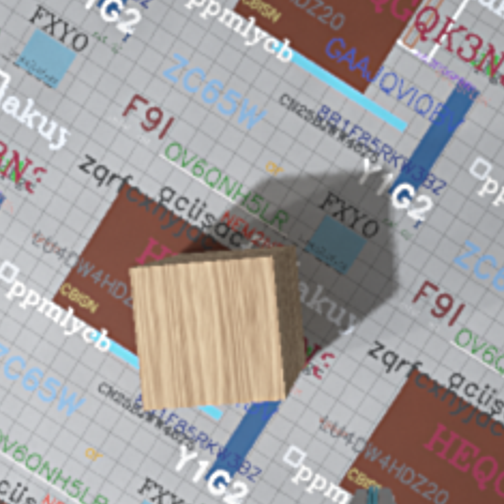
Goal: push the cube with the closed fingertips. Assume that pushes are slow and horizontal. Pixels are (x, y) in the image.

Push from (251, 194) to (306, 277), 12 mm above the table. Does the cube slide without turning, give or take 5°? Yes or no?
No

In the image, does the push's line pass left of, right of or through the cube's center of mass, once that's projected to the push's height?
Right of it

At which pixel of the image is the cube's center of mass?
(226, 320)

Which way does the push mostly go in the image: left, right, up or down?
down
